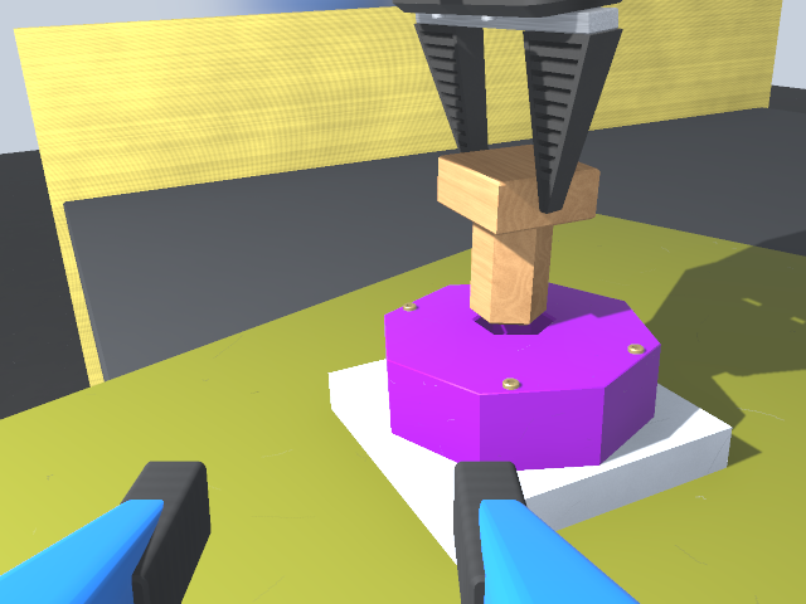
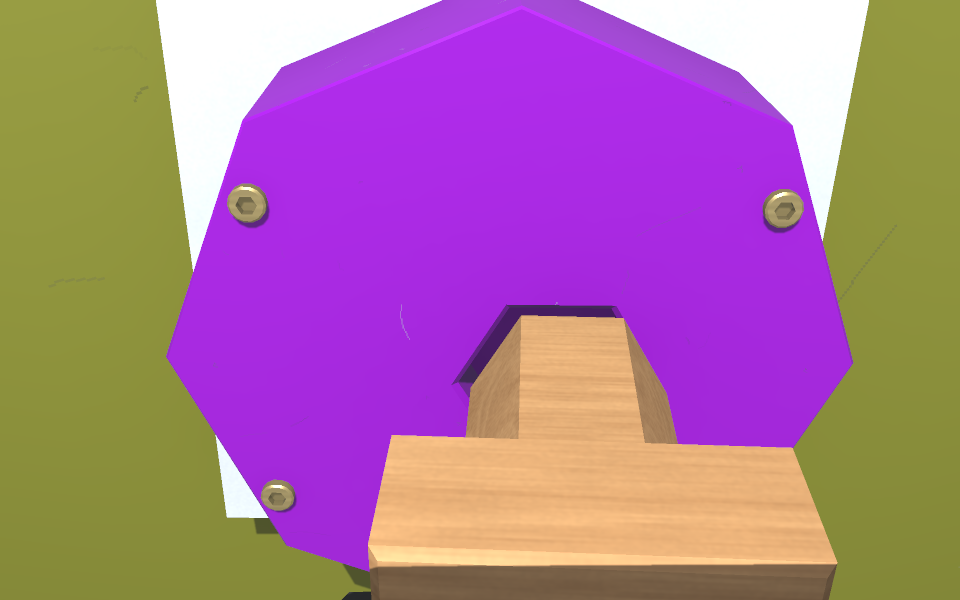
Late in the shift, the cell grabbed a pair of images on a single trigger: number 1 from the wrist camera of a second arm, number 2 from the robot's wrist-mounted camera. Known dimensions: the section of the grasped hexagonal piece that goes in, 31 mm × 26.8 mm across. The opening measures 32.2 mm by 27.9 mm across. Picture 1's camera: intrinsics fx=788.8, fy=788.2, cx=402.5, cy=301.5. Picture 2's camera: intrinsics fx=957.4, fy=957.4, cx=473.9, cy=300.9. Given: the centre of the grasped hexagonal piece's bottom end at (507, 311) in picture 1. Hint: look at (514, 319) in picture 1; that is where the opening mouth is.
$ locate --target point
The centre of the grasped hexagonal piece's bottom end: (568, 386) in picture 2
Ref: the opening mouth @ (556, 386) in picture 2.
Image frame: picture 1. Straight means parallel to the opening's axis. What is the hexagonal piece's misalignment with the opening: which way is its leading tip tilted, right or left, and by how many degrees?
Left, 3 degrees
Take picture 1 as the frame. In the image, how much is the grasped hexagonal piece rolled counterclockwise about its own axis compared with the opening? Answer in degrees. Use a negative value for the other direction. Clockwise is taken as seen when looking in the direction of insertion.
1
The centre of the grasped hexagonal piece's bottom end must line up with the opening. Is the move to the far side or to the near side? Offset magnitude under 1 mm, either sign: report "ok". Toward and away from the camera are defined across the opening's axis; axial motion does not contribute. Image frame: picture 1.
ok
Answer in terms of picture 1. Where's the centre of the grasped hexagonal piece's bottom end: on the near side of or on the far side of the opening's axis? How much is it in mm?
0.1 mm to the far side
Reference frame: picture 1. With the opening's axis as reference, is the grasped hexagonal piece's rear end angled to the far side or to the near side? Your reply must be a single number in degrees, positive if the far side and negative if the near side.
-2
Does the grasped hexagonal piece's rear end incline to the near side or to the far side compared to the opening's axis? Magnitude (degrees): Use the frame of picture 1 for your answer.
2° to the near side
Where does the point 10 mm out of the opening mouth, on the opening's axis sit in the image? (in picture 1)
(514, 296)
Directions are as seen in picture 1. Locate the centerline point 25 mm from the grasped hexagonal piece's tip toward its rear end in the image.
(511, 254)
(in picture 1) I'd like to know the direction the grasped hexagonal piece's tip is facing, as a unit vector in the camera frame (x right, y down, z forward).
[0.00, 0.91, 0.42]
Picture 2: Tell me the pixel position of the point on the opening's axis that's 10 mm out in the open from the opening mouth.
(561, 421)
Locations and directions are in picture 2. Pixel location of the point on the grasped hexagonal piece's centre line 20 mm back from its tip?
(572, 464)
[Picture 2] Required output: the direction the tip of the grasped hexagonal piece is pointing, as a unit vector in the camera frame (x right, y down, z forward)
[0.05, -0.47, 0.88]
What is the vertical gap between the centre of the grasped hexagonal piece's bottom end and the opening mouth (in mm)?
3.4
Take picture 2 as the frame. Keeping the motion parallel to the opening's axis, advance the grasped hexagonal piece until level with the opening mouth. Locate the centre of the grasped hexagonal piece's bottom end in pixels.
(566, 375)
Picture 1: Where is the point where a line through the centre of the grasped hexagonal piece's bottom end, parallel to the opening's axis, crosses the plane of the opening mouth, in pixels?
(507, 319)
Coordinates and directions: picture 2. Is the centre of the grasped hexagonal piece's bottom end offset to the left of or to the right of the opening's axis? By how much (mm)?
1.8 mm right
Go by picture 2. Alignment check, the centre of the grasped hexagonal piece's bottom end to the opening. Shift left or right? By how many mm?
1.8 mm left
